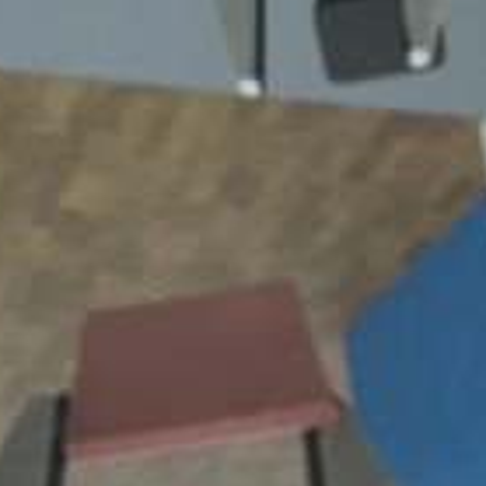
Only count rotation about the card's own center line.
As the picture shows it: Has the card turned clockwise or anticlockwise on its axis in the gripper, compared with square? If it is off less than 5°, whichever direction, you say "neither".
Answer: anticlockwise

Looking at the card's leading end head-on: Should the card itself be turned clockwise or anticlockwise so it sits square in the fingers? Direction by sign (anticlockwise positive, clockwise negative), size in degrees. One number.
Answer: 9

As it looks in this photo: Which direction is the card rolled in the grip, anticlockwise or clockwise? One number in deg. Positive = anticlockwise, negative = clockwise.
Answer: 9
